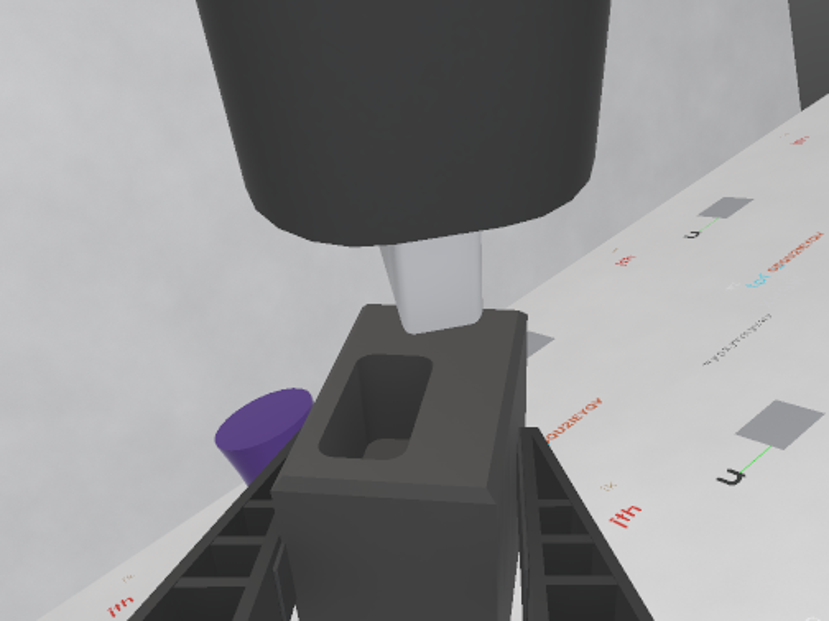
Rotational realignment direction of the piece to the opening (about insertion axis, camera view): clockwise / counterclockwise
clockwise
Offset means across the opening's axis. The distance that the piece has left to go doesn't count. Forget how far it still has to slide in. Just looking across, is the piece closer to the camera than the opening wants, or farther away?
closer
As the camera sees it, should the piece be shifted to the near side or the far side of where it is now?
the far side
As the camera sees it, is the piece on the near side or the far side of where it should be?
the near side
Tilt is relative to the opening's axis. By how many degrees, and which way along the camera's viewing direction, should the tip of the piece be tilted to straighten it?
15° toward the camera
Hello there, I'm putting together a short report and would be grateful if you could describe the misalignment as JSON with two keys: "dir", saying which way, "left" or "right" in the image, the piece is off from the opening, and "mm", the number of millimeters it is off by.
{"dir": "right", "mm": 6.5}
